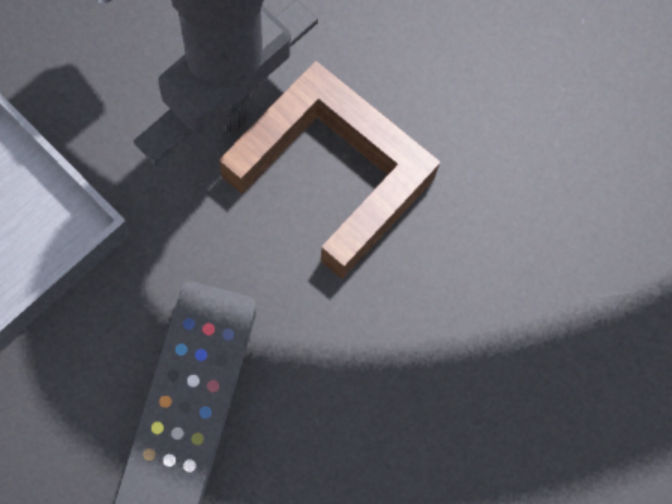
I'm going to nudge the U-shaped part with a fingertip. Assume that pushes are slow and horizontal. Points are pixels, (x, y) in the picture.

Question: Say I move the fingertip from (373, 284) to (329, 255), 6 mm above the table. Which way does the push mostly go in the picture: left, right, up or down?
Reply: left

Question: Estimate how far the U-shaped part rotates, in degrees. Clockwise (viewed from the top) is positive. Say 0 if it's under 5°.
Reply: 13
